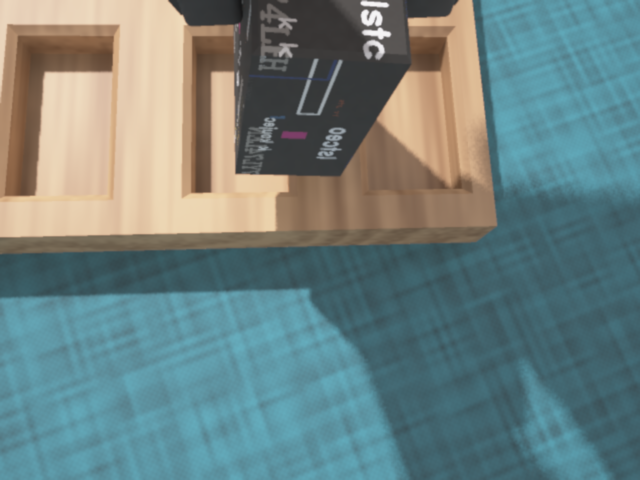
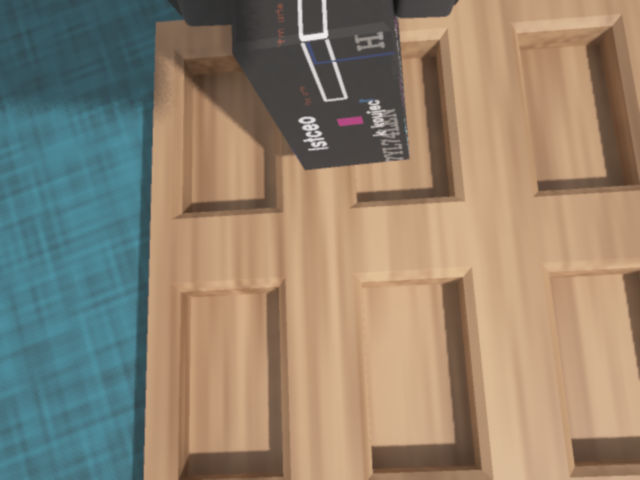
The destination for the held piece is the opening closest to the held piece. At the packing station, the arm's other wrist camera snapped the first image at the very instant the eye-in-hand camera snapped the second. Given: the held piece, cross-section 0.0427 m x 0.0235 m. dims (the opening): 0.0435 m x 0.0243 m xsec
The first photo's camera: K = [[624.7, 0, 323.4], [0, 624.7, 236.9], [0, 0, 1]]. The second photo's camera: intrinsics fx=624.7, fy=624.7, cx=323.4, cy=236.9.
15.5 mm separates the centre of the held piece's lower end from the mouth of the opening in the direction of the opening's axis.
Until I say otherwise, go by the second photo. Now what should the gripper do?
Swing the held piece's rear end 6 deg right, pivoting on its lower end. Shift the held piece 11.7 mm right and 1.6 mm closer to the camera. Then guide it straight in.

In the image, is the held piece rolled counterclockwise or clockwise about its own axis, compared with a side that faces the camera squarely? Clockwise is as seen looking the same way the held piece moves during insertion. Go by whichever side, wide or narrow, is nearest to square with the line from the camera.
clockwise

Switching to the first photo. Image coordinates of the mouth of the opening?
x=238, y=108

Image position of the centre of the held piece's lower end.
x=285, y=88

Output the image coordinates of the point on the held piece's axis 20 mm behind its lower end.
x=297, y=42

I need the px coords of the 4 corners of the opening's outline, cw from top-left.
x=191, y=31, x=284, y=32, x=289, y=189, x=189, y=190

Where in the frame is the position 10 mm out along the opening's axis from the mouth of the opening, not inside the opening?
x=236, y=90

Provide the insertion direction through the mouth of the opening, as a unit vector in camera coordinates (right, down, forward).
[-0.07, 0.24, 0.97]

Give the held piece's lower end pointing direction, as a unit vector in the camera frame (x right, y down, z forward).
[-0.18, 0.23, 0.95]

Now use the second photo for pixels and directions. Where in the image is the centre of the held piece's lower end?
x=352, y=79

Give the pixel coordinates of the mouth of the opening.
x=399, y=115

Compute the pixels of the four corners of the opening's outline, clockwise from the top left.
x=347, y=42, x=440, y=35, x=456, y=193, x=356, y=200

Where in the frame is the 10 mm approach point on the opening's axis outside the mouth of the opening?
x=401, y=97

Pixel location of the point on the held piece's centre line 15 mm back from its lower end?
x=342, y=45

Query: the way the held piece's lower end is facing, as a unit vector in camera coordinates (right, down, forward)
[0.18, 0.24, 0.95]

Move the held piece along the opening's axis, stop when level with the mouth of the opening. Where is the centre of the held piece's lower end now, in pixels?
x=353, y=109

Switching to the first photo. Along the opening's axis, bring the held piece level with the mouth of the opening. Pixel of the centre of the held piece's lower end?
x=284, y=117

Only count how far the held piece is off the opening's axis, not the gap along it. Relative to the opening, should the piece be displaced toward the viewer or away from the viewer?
Away from the viewer
